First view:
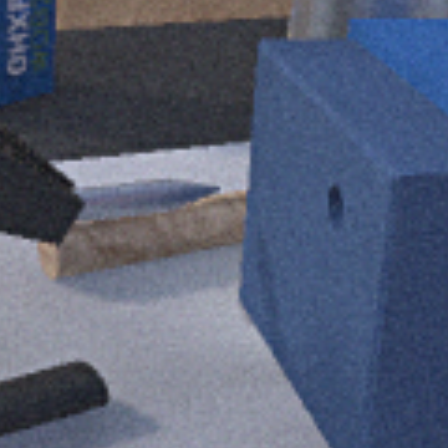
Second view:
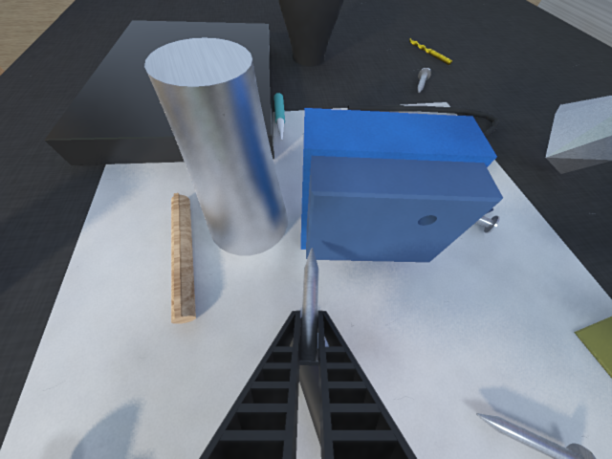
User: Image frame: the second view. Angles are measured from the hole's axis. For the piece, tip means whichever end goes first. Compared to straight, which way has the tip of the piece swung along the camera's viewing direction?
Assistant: Toward the camera

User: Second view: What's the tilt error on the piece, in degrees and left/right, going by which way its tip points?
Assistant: 3° right

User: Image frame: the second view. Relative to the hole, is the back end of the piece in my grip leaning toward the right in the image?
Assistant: No

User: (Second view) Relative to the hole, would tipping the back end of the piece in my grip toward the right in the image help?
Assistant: Yes

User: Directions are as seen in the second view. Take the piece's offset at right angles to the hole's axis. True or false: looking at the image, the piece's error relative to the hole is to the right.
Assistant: False
